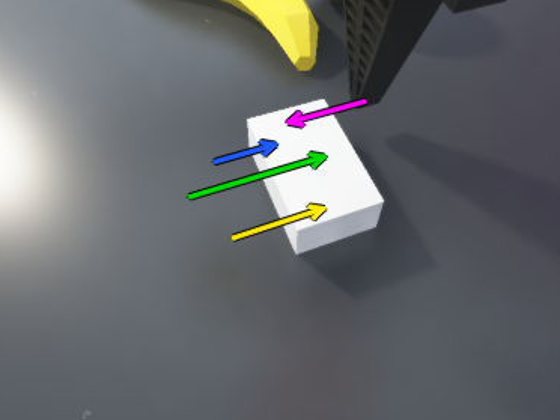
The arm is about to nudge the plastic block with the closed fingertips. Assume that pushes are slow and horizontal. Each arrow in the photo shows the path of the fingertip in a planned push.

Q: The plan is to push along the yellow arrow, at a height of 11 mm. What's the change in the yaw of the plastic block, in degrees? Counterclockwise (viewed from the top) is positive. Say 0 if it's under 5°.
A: 28
